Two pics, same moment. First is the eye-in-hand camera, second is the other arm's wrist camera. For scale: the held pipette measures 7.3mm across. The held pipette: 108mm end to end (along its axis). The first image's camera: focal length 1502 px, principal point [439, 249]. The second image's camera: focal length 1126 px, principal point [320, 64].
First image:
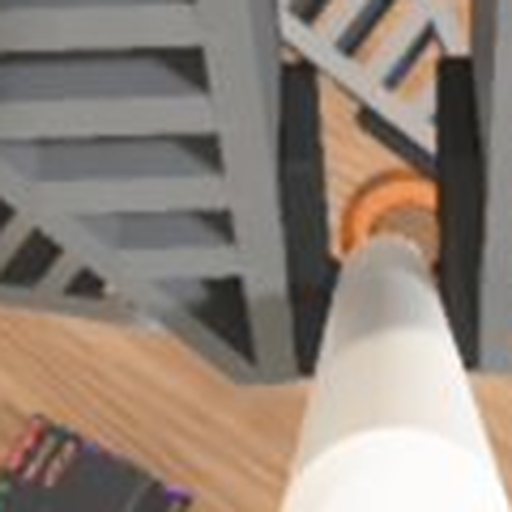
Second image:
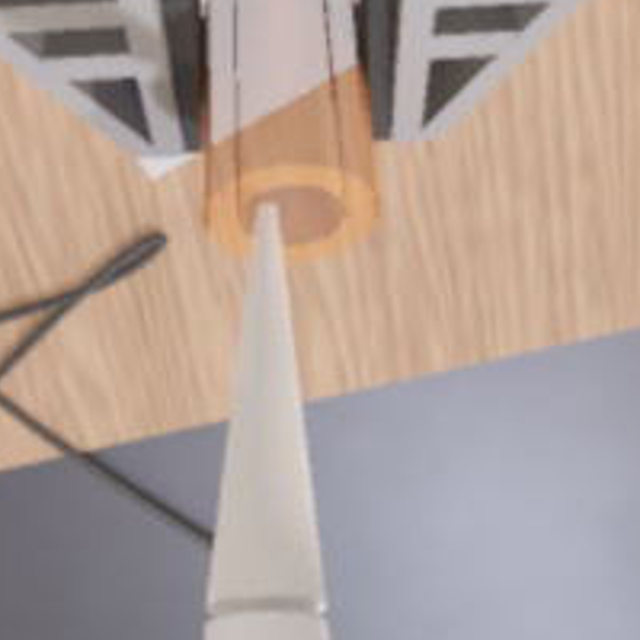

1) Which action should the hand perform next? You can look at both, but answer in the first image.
Swing the held pipette's rear end 3° toward the top of the picture, pivoting on its tip. Move the held pipette 2.5 mm right. Then guide it straight in.

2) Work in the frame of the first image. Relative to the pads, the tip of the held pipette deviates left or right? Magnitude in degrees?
0°

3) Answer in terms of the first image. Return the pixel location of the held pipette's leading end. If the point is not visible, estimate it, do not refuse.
[383, 247]

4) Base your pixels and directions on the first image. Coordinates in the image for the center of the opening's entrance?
[408, 243]

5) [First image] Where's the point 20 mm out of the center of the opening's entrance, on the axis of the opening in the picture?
[409, 248]

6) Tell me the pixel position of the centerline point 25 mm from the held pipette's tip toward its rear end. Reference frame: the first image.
[384, 272]

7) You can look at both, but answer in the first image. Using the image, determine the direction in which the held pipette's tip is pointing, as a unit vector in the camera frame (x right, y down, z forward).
[-0.04, -0.09, 1.00]

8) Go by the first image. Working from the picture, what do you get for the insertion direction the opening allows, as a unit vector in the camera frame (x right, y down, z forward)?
[-0.02, -0.03, 1.00]

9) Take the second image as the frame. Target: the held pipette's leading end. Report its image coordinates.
[266, 208]

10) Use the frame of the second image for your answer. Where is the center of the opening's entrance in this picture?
[292, 216]

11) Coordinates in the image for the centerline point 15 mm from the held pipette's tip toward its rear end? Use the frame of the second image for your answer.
[266, 397]

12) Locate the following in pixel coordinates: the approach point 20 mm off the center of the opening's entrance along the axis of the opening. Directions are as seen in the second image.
[306, 470]

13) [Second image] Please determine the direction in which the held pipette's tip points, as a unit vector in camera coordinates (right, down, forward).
[-0.03, -0.79, 0.62]

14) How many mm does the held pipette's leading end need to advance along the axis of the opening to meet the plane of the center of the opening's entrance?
0.2 mm

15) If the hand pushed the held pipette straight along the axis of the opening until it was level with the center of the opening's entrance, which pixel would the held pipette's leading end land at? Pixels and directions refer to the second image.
[266, 205]

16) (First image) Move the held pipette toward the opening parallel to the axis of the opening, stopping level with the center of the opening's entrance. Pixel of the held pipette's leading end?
[383, 247]
